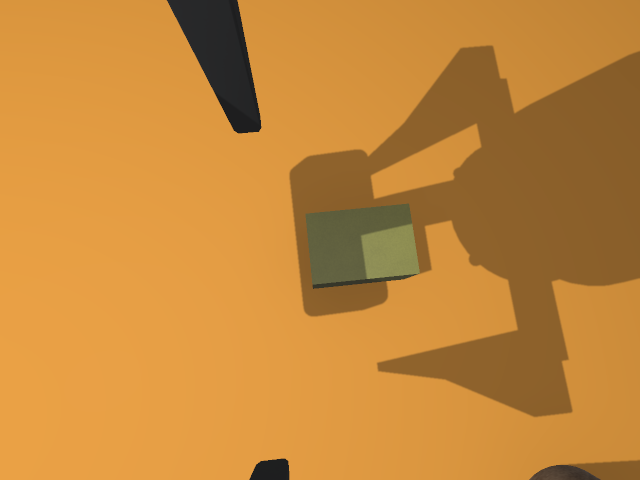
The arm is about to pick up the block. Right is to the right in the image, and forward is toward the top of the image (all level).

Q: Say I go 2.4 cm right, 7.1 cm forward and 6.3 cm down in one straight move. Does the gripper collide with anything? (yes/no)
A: no
